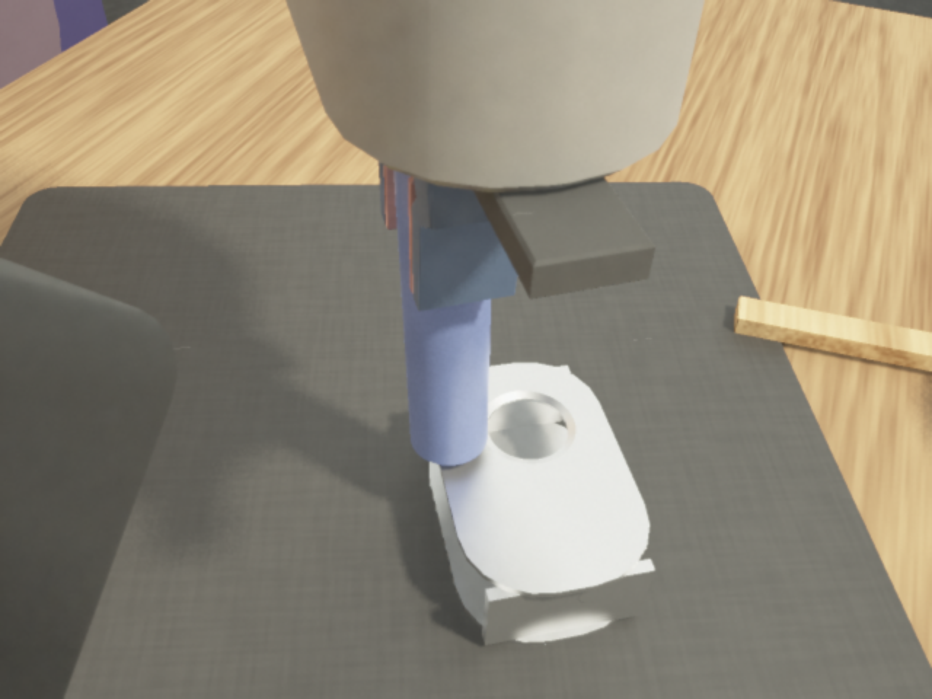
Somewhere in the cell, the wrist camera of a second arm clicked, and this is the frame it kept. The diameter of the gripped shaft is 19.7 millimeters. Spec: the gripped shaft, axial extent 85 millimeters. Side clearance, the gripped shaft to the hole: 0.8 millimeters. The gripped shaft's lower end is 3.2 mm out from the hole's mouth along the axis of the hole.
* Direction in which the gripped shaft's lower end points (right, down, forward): [0.00, 0.74, 0.67]
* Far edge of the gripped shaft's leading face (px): (452, 408)
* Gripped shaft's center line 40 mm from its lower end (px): (446, 315)
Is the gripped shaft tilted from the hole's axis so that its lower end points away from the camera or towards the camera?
Towards
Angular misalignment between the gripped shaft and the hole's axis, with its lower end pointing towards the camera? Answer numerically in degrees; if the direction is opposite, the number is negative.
2
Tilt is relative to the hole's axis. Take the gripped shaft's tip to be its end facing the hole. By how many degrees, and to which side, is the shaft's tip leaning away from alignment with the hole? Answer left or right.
2 degrees, right
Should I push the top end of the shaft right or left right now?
Right
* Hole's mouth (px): (527, 425)
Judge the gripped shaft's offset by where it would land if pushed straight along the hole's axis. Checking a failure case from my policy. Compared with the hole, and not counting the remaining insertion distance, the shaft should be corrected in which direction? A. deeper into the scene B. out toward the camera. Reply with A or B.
A
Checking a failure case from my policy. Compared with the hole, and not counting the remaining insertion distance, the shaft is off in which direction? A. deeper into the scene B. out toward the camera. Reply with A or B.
B
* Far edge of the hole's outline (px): (528, 396)
